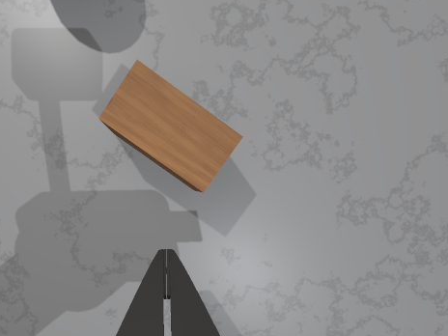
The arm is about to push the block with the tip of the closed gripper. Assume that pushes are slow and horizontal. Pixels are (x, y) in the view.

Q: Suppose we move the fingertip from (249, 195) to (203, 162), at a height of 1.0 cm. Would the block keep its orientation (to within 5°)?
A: Yes
